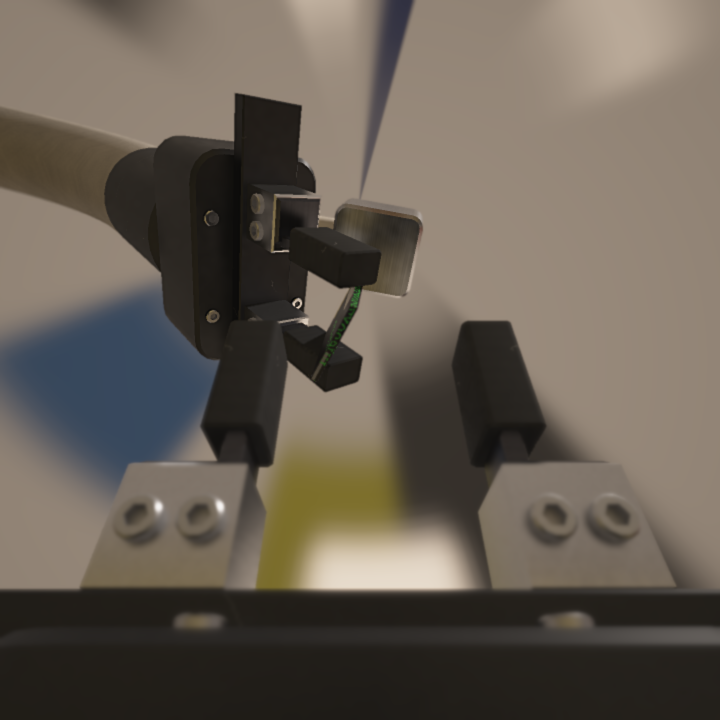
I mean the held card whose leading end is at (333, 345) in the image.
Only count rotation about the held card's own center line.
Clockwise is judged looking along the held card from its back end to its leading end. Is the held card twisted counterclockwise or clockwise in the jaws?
Counterclockwise

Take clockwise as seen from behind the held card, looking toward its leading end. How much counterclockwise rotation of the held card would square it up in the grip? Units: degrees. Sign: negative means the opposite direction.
-19

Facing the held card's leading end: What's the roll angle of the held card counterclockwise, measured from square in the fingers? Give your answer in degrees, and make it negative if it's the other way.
-19

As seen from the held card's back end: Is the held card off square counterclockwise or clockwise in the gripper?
Counterclockwise
